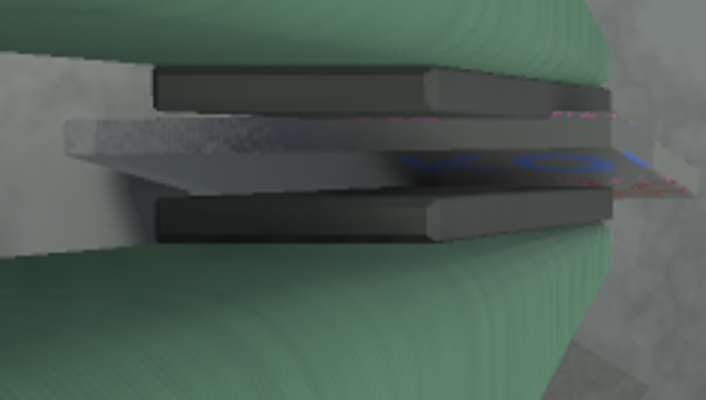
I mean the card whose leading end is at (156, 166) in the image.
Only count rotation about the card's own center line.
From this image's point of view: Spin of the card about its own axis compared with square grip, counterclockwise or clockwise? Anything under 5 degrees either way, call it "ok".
clockwise

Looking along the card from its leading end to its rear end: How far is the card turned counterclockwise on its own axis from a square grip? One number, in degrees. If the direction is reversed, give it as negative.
+8

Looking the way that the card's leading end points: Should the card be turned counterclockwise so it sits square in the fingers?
yes

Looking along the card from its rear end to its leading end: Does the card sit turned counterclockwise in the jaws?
no
